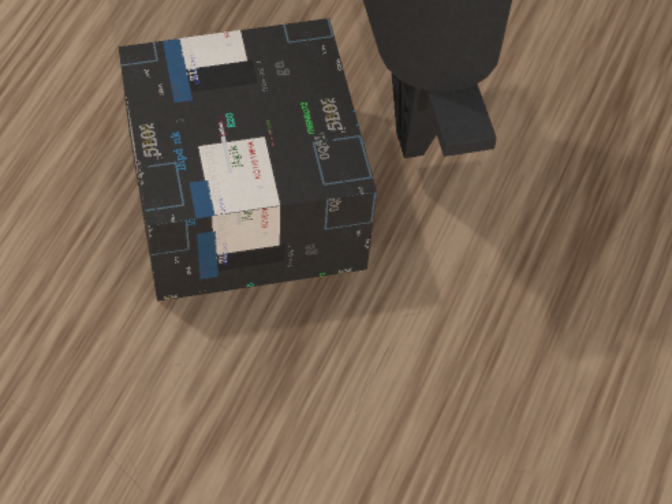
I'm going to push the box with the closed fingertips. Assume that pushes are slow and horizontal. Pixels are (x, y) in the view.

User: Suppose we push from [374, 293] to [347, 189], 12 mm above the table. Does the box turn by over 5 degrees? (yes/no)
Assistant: yes
